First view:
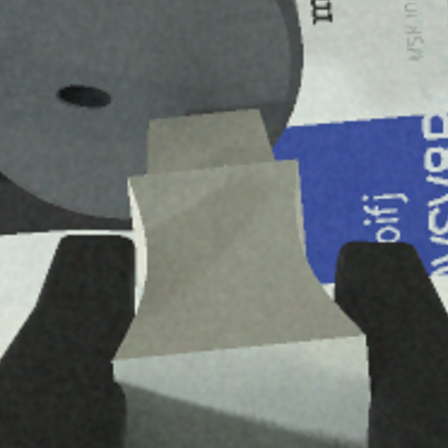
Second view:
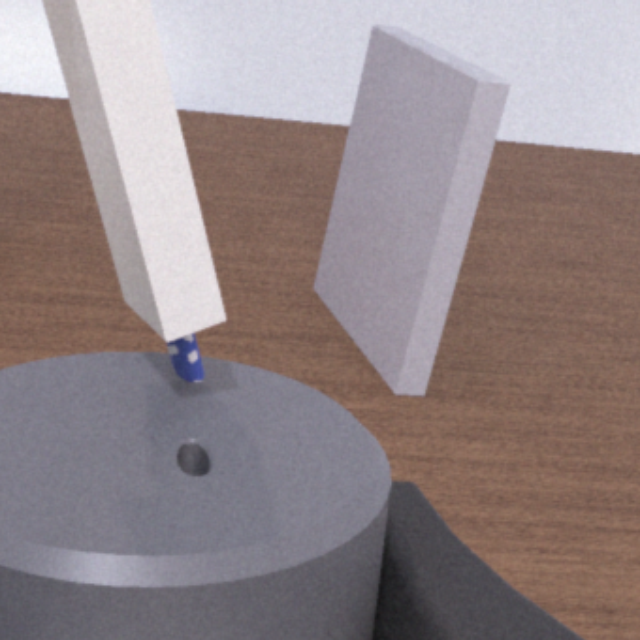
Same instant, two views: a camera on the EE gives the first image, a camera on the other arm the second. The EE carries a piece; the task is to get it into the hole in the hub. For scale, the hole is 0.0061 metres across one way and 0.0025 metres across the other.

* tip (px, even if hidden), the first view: [204, 126]
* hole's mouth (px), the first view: [85, 97]
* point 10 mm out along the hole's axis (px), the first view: [80, 139]
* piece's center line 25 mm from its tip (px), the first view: [212, 180]
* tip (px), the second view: [188, 371]
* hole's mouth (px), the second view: [193, 456]
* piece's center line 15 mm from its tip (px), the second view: [146, 209]
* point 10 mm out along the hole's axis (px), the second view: [198, 335]
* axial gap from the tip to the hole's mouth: 1.5 mm
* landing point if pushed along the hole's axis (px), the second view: [188, 387]
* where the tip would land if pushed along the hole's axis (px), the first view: [204, 120]
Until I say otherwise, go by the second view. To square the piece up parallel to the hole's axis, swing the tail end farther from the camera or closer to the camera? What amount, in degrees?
3 deg farther
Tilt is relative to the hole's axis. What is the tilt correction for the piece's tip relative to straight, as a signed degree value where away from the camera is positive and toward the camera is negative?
-3°
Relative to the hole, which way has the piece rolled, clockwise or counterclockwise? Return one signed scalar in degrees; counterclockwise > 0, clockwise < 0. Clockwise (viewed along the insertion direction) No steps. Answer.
15
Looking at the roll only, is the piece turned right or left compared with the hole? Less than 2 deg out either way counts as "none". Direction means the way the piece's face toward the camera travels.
right
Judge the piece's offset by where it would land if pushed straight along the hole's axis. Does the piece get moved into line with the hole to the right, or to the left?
right
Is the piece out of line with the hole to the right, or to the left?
left
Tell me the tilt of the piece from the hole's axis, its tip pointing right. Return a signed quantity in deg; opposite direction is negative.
15
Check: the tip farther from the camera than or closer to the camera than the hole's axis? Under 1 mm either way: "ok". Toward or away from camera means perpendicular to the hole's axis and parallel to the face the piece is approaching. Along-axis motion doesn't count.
farther
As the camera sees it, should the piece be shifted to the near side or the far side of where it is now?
the near side
